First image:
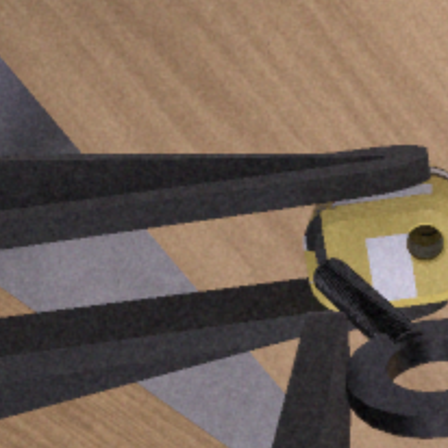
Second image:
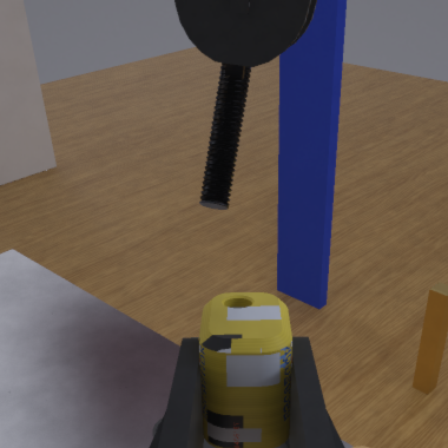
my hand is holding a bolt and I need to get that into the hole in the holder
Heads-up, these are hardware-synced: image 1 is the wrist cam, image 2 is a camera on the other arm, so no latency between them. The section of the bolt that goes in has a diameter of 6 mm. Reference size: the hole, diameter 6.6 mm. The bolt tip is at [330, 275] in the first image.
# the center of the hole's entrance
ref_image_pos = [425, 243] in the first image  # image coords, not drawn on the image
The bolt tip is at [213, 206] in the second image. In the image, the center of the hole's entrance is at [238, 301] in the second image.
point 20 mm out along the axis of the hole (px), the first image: [425, 277]
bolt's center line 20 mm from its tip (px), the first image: [385, 327]
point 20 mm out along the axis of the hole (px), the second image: [236, 216]
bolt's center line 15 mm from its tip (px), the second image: [226, 128]
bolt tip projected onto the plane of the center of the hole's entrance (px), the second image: [217, 327]
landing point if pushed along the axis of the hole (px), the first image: [341, 231]
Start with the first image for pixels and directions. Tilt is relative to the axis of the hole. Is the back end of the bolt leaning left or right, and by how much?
Right, 27°
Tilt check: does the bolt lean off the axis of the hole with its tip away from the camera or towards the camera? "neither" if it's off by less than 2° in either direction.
towards
